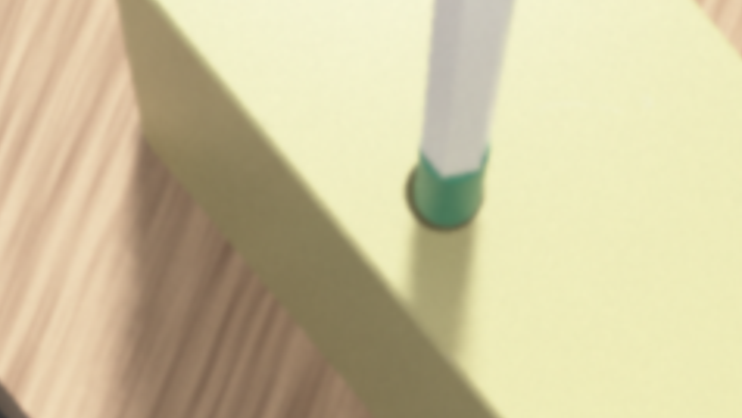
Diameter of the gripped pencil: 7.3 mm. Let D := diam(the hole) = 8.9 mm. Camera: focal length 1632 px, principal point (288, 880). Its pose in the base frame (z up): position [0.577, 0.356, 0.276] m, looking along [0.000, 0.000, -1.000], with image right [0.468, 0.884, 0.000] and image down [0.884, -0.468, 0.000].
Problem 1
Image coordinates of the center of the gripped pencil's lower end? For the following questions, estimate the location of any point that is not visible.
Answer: (447, 196)
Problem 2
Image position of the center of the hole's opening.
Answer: (444, 191)
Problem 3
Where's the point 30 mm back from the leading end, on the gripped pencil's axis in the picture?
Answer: (467, 56)
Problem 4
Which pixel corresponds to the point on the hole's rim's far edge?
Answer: (453, 152)
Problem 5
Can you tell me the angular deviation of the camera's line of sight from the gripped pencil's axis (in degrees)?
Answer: 23°
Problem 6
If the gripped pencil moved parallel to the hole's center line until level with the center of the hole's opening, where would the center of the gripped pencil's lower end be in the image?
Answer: (446, 200)
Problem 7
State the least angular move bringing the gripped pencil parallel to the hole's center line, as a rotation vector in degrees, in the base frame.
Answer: [-2, 1, 0]
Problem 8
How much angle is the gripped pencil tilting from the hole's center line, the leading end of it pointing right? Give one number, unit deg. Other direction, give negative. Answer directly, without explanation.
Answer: 2
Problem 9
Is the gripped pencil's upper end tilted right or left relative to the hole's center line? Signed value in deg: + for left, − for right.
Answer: 2
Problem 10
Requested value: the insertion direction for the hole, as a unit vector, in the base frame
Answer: [0.00, 0.00, -1.00]
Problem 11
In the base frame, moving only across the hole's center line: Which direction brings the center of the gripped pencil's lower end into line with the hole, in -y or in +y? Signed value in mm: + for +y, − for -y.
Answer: 0.2
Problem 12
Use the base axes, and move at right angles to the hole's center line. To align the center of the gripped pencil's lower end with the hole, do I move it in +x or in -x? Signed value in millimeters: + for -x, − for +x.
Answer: 1.0
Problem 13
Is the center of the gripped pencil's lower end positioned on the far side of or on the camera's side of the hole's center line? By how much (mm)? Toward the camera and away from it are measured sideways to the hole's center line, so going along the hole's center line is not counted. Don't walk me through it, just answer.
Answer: camera's side, 0.9 mm
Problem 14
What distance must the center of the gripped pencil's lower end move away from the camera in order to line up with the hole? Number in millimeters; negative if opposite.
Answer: 0.9
